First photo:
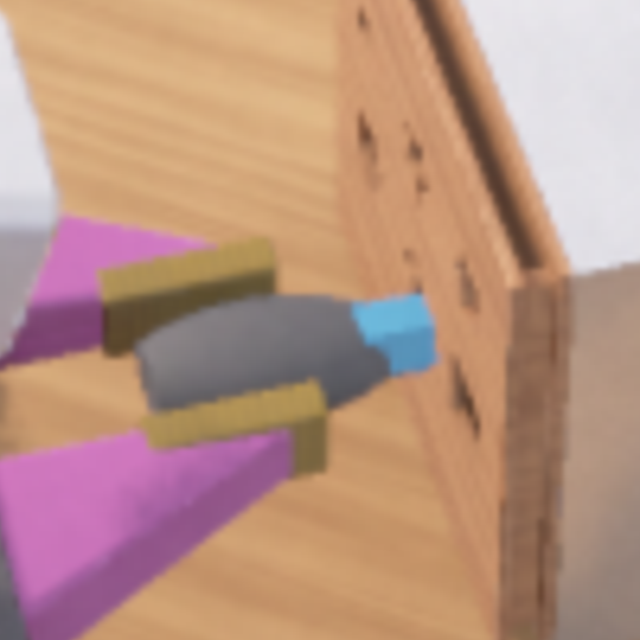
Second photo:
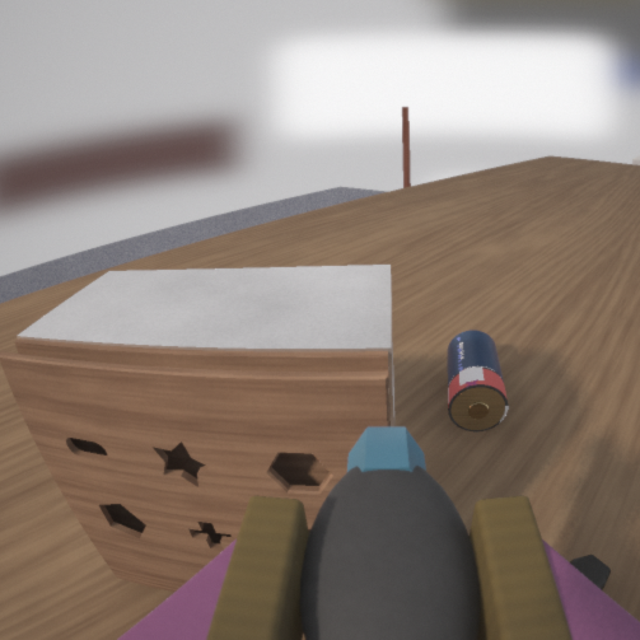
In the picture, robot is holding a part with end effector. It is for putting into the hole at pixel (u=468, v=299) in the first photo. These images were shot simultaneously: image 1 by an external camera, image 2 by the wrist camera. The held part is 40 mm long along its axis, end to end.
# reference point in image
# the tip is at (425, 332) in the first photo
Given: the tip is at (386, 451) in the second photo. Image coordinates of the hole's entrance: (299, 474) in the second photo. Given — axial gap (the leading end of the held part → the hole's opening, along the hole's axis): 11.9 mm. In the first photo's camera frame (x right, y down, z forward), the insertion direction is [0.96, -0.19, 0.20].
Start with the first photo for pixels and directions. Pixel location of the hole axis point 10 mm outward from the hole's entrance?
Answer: (401, 313)

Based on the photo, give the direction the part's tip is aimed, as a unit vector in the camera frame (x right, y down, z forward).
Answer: [0.95, -0.15, 0.27]

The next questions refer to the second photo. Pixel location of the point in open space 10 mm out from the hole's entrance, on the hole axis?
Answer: (291, 510)

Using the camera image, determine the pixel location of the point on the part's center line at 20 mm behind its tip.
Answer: (388, 548)

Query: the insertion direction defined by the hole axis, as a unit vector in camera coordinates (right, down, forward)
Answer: [0.00, -0.31, 0.95]

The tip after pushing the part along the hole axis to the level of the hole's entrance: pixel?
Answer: (386, 406)

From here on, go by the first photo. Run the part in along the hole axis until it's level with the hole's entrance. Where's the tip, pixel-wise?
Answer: (508, 314)

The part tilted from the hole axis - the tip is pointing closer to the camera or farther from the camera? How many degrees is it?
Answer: 4 deg farther

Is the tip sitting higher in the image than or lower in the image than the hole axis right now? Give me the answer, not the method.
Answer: lower

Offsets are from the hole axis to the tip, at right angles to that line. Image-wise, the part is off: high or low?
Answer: Low

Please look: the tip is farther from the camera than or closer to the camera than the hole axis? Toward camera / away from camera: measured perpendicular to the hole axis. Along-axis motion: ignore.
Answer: closer

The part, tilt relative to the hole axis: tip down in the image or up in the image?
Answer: down

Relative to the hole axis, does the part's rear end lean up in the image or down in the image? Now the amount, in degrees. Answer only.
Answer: 2 deg up

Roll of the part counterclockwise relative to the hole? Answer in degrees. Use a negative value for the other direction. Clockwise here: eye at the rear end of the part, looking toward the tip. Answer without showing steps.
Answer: -2

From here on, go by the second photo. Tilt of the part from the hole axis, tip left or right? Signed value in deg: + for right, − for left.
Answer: 0
